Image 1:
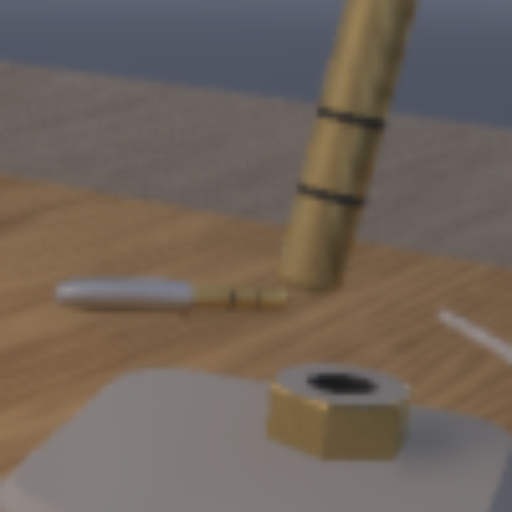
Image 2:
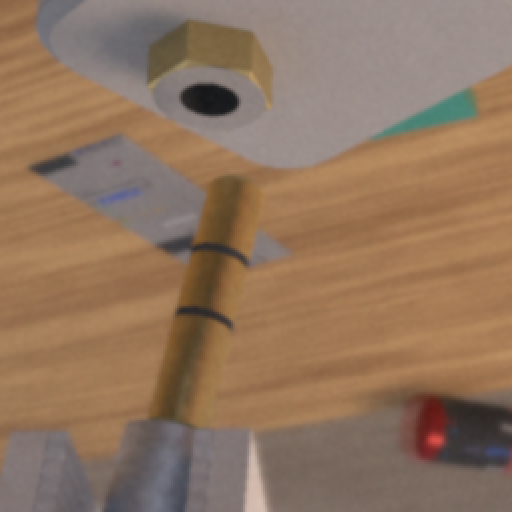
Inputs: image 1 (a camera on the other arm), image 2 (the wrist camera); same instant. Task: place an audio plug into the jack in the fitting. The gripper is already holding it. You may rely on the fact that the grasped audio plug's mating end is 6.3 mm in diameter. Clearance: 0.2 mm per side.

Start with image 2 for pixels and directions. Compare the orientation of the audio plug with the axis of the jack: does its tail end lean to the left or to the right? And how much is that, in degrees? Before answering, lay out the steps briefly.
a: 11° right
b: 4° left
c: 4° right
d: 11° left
Tip at (238, 184)
30 mm back along its center line: (174, 437)
If it were straight, that would be at (228, 441)
The difference has a component of 54.6 px to the left
At about 9.75 px/mm, that's 54.6 / 9.75 = 5.6 mm
Its tail end leans asin(5.6 / 30) = 11° that way, so its tip points to the right
Final answer: d
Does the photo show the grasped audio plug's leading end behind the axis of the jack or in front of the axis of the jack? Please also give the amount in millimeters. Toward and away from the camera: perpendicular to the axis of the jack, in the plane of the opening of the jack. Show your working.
Image 2: tip at (238, 184), jack at (209, 99)
Image 1: tip at (306, 289), jack at (341, 384)
Let g be the gap along the axis, d the offset away from image 2's camera, and s the offset to the right in image 2
s ≈ 3.6 mm
In image 2 it looks 8.8 mm out along the axis: 0.84 g + 0.55 d - 0.01 s = 8.8
In image 1 it looks -4.1 mm across the axis (right is positive): -0.5 d - 0.87 s = -4.1
Solving: g = 9.3 mm, d = 1.9 mm
Final answer: Behind, 1.9 mm
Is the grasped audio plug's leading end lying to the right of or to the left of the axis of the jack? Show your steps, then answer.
Tip at (238, 184), jack at (209, 99)
Gap along the axis ≈ 9.3 mm
Pushed straight in, it lands at (241, 112)
Its miss has a component of 31.8 px to the right
Scale that way ≈ 8.94 px/mm
Offset = 31.8 / 8.94 = 3.6 mm
Final answer: Right
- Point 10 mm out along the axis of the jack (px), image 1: (351, 285)
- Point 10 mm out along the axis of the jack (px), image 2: (206, 178)
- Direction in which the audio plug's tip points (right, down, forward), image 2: [0.18, -0.93, 0.31]
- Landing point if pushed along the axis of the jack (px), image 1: (297, 379)
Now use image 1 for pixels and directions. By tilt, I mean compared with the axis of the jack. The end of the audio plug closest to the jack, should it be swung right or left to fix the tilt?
It should be swung right.
